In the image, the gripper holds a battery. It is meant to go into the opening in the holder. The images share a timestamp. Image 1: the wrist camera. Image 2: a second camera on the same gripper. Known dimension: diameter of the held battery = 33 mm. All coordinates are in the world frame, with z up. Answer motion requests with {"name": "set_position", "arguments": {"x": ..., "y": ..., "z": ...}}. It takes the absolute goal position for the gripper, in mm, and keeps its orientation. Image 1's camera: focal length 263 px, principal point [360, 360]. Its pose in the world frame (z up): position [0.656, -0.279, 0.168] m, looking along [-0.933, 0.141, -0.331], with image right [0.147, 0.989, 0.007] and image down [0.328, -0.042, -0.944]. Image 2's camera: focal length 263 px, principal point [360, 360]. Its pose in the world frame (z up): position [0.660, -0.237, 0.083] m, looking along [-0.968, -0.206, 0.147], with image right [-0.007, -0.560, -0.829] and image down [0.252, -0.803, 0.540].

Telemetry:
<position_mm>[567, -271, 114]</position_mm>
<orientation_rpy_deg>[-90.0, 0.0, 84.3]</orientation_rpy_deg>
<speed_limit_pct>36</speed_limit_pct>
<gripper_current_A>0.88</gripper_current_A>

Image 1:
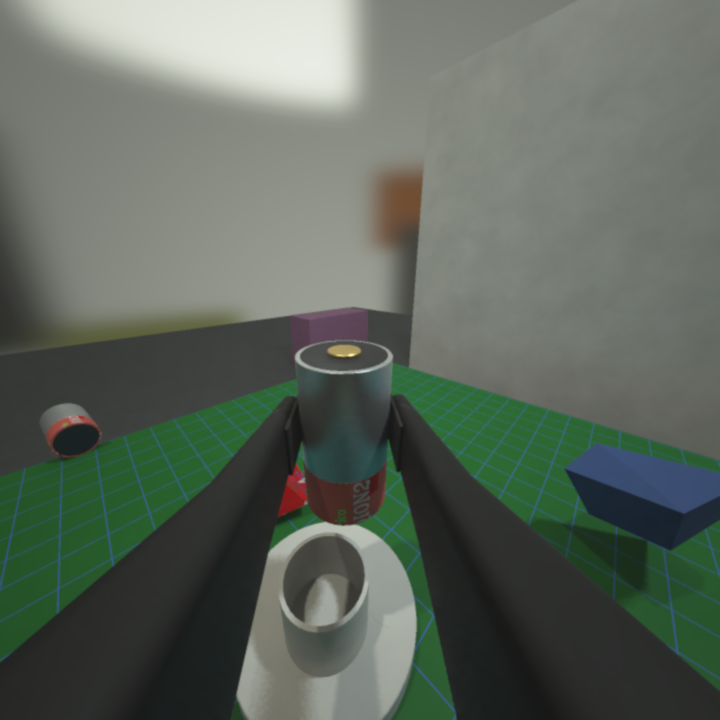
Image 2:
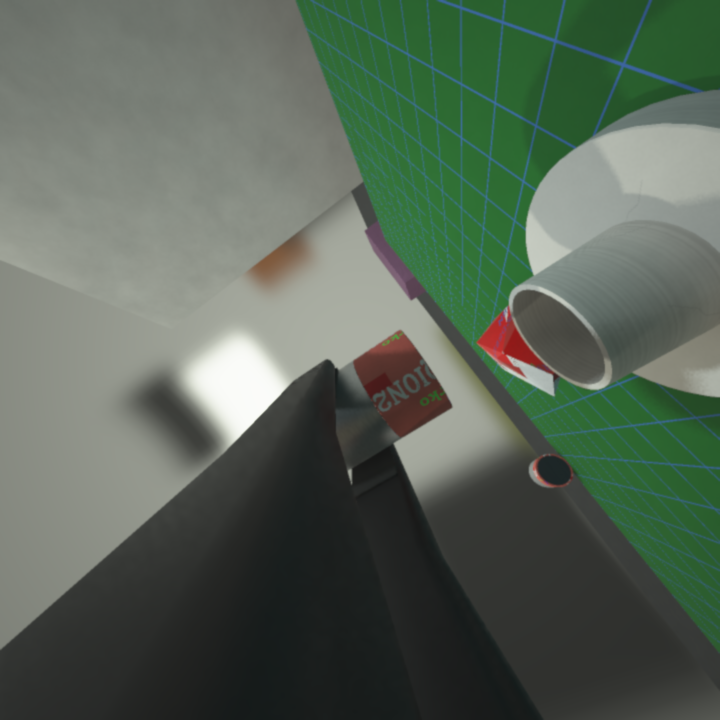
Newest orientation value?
[-90.0, 0.0, 84.3]
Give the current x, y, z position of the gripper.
[567, -271, 114]
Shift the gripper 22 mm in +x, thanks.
{"name": "set_position", "arguments": {"x": 589, "y": -271, "z": 114}}
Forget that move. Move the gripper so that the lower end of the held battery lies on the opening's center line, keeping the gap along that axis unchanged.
{"name": "set_position", "arguments": {"x": 575, "y": -282, "z": 114}}
